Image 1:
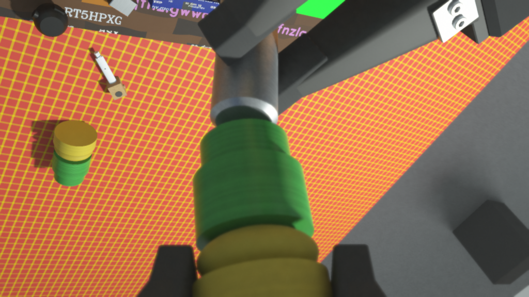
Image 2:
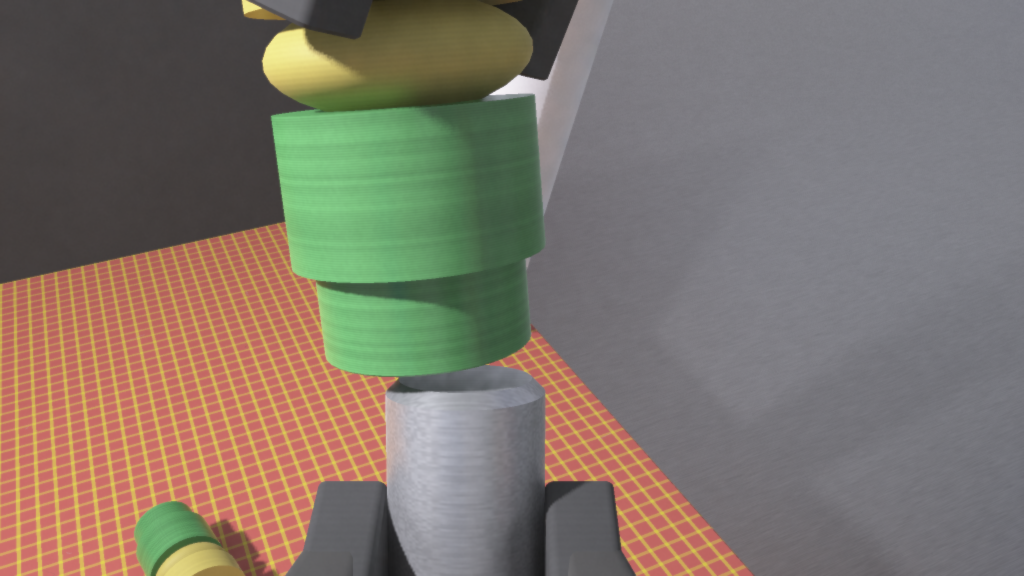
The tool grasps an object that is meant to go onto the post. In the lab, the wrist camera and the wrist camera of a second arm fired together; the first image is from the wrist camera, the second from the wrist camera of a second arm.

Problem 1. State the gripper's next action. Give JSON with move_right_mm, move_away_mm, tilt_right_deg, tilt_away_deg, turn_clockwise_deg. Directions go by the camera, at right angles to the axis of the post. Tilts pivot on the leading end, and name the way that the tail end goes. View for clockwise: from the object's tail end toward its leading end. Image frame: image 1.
{"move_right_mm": -0.4, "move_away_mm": -6.5, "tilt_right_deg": -8, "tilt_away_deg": 0, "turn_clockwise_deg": 0}
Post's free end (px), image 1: (243, 122)
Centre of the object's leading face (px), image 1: (244, 143)
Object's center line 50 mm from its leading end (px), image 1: (260, 283)
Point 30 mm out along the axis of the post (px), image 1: (240, 200)
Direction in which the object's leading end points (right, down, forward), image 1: [-0.12, -0.84, 0.52]
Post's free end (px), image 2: (465, 377)
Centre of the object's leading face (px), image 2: (429, 343)
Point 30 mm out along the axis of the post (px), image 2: (464, 176)
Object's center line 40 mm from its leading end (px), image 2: (401, 75)
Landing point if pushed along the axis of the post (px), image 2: (429, 373)
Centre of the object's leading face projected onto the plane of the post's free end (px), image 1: (244, 133)
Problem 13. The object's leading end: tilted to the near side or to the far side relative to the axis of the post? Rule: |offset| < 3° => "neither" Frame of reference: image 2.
Far side
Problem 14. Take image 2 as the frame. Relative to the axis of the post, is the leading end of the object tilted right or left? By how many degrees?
Right, 5°
